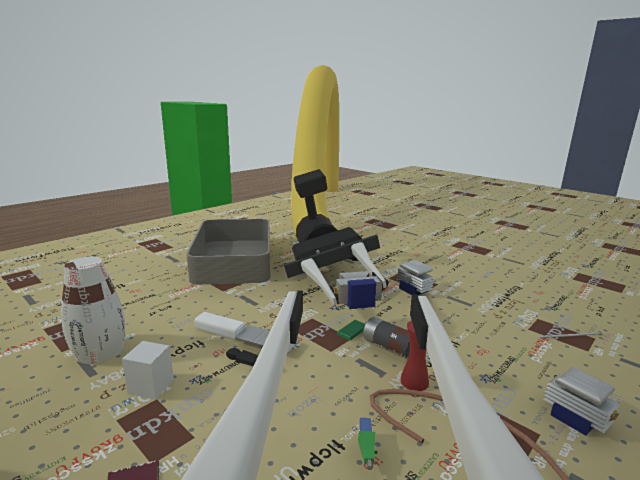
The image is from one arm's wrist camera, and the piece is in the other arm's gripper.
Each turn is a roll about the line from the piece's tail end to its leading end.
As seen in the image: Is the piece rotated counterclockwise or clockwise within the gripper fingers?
clockwise
